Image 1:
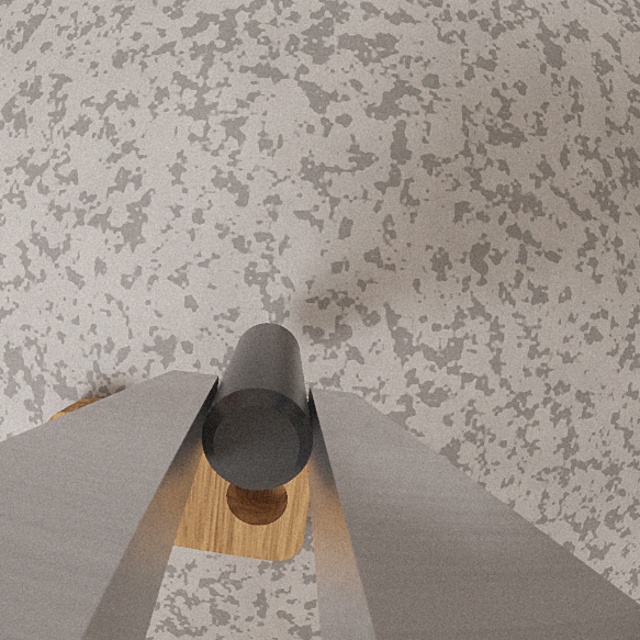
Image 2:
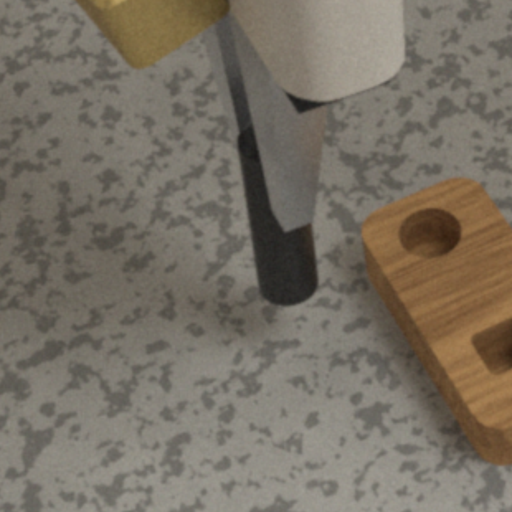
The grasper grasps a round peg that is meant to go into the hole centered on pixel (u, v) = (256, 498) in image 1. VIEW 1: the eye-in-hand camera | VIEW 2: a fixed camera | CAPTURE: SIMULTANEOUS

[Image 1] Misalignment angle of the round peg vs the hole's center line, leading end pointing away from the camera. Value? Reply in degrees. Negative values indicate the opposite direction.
-3
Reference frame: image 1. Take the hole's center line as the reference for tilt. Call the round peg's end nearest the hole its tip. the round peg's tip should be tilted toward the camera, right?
no
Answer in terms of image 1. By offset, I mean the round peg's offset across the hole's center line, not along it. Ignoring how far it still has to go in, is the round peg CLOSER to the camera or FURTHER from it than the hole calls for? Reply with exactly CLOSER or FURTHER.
CLOSER
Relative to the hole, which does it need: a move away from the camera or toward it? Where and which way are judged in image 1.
away
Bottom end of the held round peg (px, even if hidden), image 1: [268, 353]
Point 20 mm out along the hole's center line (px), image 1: [249, 532]
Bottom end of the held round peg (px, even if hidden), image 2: [289, 288]
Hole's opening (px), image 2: [430, 232]
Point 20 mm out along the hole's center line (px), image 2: [425, 188]
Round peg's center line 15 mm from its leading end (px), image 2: [284, 251]
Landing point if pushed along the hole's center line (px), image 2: [291, 298]
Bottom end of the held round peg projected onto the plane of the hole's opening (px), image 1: [269, 350]
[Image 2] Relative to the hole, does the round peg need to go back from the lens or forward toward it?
Back from the lens, 14.9 mm.
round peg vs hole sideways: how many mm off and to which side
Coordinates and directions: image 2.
40.8 mm, left
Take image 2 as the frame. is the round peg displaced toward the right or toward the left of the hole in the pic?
toward the left
